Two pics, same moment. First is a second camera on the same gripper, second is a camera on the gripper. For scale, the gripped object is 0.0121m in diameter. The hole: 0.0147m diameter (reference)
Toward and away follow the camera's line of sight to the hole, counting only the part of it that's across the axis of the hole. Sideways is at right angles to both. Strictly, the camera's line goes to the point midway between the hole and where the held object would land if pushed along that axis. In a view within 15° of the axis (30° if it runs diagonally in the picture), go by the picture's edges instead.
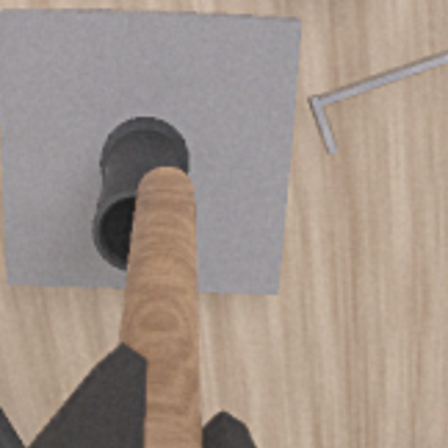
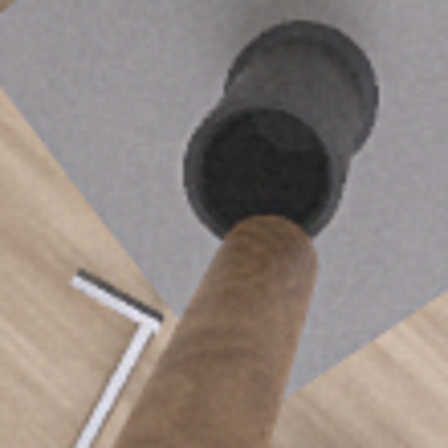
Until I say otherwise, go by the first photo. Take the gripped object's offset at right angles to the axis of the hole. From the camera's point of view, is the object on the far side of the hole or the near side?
The near side

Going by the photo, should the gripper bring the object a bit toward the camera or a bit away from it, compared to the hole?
A bit away from the camera, 9 mm.
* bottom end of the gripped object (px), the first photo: (166, 194)
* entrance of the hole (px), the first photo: (136, 232)
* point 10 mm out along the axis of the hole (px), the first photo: (134, 251)
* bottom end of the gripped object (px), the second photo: (267, 264)
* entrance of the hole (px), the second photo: (262, 175)
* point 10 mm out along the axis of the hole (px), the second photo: (251, 198)
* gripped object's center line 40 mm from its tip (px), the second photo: (213, 398)
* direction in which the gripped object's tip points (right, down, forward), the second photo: [0.01, -0.18, 0.98]
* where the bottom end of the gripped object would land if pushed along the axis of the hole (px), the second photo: (268, 264)
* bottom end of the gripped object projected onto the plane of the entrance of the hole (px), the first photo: (166, 193)

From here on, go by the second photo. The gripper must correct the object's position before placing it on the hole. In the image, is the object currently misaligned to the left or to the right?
To the right

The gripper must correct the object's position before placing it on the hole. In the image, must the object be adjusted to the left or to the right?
To the left

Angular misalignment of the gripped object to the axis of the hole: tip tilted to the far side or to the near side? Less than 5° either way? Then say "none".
none
